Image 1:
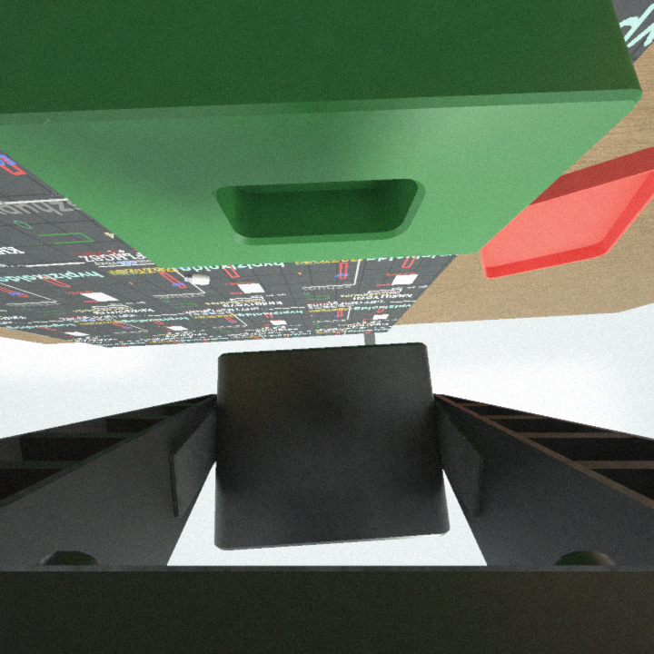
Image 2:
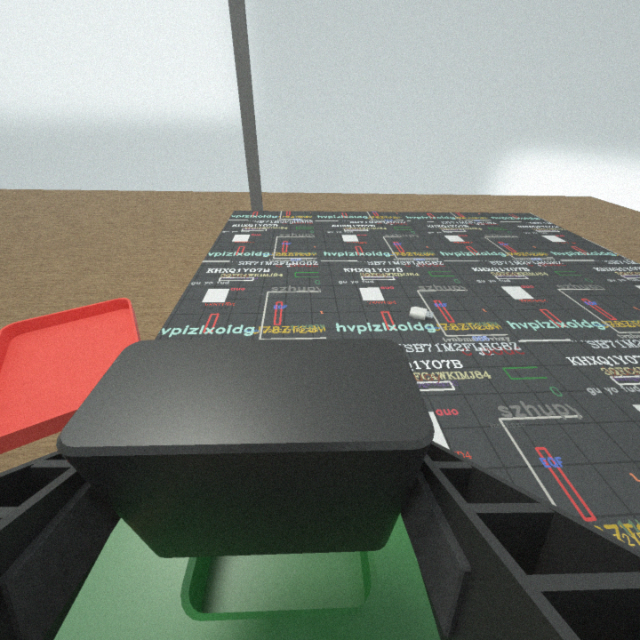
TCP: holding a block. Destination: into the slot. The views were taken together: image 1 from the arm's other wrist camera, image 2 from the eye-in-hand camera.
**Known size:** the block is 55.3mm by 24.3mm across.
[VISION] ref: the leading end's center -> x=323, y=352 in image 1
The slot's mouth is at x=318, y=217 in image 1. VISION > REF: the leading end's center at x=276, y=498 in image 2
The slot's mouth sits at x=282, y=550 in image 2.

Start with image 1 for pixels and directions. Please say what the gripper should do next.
It's lined up and straight, so guide it straight in.
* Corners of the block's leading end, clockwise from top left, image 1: x=217, y=353, x=426, y=341, x=404, y=352, x=242, y=361
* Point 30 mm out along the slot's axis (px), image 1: x=322, y=305
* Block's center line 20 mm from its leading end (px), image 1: x=326, y=424
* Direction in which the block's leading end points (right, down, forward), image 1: [-0.06, -0.98, 0.21]
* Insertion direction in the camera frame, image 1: [-0.05, -0.98, 0.21]
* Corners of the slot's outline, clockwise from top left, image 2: x=207, y=506, x=361, y=502, x=375, y=605, x=181, y=612
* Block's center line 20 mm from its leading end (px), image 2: x=270, y=457
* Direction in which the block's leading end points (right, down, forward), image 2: [-0.02, 0.81, 0.59]
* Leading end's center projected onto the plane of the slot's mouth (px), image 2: x=284, y=554
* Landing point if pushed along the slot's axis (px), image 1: x=316, y=215
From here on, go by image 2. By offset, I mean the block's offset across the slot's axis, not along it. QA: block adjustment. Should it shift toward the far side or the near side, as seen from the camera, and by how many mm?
Far side, 1.2 mm
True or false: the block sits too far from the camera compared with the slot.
False
